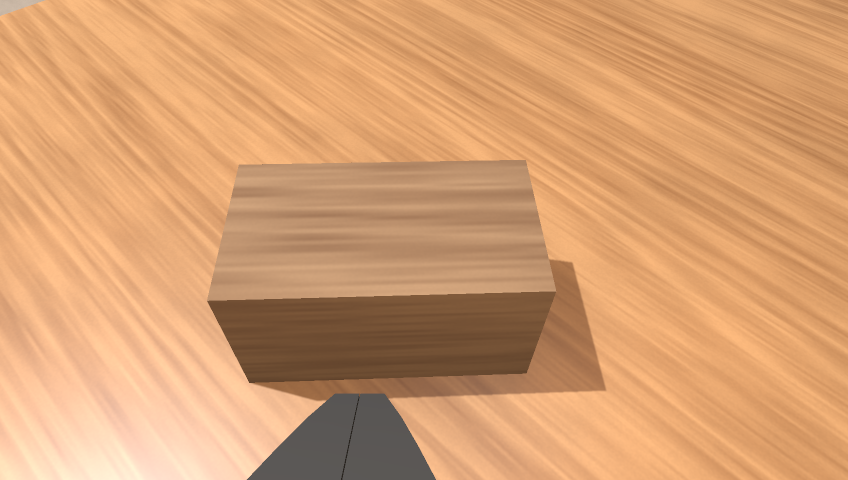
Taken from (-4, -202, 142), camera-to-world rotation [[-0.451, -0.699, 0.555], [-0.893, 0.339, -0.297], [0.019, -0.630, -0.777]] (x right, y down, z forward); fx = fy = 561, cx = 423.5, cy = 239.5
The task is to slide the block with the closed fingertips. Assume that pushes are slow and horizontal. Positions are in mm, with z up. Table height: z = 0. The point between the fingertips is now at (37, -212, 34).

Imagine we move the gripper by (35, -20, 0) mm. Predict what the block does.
It slides along with almost no turn.
